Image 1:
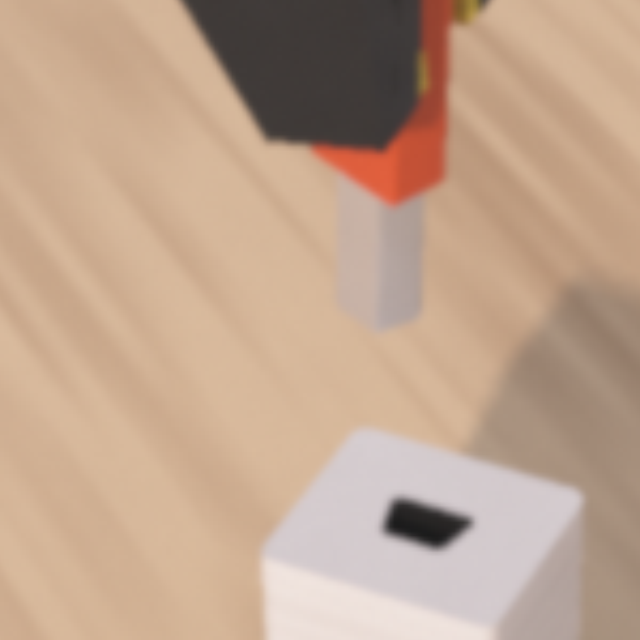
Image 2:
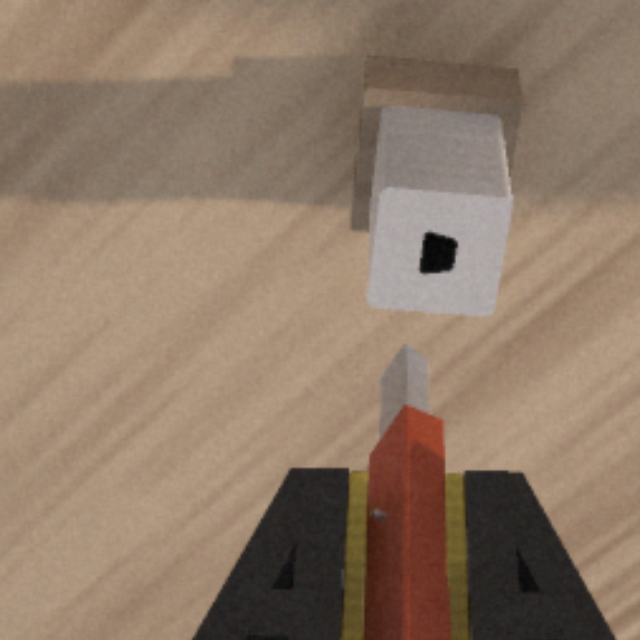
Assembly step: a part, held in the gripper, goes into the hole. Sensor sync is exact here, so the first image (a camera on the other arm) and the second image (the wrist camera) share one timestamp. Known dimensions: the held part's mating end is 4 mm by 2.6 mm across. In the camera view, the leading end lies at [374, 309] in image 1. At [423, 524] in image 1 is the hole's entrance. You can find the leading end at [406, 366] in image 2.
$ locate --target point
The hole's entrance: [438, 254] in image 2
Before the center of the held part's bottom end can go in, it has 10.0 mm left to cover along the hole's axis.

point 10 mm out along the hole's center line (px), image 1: [422, 358]
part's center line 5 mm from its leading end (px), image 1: [376, 221]
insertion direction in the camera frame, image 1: [0.04, 0.72, 0.69]
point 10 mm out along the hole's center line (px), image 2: [442, 332]
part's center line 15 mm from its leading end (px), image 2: [405, 509]
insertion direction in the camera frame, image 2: [-0.01, -0.48, 0.88]
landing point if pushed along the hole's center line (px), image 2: [405, 286]
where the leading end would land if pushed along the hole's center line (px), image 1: [377, 474]

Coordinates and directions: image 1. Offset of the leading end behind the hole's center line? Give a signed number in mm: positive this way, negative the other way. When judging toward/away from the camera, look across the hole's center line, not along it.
4

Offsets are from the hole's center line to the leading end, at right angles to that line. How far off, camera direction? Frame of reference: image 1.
4 mm too far from the camera.

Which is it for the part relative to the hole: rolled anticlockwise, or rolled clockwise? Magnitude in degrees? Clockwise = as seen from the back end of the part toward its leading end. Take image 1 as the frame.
clockwise, 21.8°

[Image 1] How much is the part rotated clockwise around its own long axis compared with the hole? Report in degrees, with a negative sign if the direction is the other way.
21.8

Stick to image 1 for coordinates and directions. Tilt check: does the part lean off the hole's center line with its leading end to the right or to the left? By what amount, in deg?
left, 1.9°

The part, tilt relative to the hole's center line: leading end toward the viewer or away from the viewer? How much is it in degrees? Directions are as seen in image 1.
away, 0.2°

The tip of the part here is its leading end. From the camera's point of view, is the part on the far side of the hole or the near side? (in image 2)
The far side

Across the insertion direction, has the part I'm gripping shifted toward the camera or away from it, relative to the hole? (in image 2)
It has shifted away from the camera.
